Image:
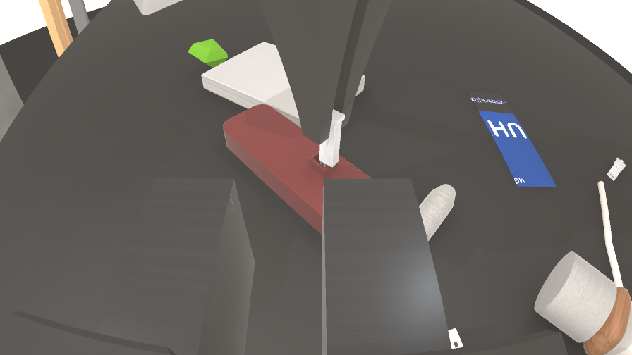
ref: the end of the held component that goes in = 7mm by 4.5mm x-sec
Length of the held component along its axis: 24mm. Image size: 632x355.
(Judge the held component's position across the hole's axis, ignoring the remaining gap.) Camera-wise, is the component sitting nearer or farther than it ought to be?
nearer
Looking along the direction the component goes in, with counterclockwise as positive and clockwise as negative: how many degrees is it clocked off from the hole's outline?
9°
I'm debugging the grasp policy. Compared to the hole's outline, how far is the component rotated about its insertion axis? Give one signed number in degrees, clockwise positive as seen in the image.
-9°
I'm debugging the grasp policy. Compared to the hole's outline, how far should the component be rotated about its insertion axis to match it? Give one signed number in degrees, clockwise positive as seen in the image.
9°
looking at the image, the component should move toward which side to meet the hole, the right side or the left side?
the left side
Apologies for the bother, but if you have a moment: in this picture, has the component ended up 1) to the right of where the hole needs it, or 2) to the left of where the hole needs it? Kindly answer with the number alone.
1
